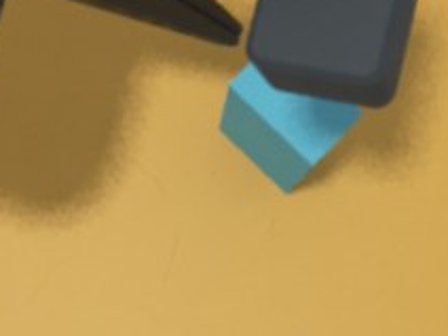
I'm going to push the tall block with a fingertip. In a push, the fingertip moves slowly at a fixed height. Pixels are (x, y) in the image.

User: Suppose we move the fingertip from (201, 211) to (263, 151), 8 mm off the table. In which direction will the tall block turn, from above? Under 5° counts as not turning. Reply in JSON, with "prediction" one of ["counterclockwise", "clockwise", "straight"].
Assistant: {"prediction": "straight"}
